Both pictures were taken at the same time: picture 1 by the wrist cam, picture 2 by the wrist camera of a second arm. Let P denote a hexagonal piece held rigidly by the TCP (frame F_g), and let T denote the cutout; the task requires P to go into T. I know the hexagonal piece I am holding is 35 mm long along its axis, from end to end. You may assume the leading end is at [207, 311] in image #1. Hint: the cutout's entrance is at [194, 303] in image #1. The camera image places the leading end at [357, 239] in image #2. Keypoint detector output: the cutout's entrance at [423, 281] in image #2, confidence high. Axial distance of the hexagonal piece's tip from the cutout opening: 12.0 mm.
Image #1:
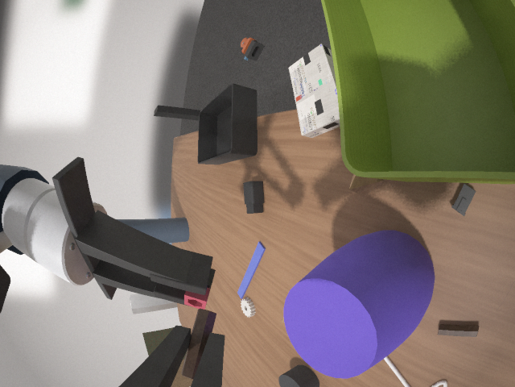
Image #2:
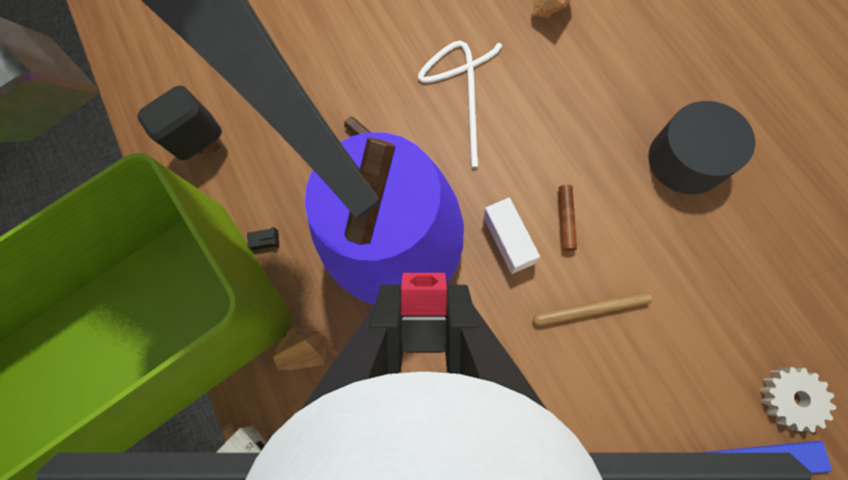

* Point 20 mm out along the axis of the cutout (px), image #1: [186, 332]
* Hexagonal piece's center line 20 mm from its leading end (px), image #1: [197, 348]
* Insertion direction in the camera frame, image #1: [0.10, -0.55, 0.83]
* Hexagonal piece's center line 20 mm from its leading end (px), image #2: [370, 185]
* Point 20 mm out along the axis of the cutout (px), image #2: [423, 225]
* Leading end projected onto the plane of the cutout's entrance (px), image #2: [358, 271]
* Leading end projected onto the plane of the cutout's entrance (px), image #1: [212, 291]

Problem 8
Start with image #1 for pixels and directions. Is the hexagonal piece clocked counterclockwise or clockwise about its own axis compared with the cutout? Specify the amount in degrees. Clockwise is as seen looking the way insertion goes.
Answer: 9° clockwise

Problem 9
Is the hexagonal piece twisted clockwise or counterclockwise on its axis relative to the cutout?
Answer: Clockwise

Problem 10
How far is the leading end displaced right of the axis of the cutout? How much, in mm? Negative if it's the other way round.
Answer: 7.6

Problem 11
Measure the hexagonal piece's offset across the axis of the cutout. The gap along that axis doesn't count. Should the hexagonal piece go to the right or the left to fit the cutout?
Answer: It should go to the left.

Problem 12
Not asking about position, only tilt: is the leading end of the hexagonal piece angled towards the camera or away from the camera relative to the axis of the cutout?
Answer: Towards

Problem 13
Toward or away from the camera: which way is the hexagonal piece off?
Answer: Toward the camera

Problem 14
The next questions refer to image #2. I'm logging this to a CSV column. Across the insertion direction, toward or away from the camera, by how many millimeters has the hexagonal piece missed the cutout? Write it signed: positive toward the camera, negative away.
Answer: -10.4
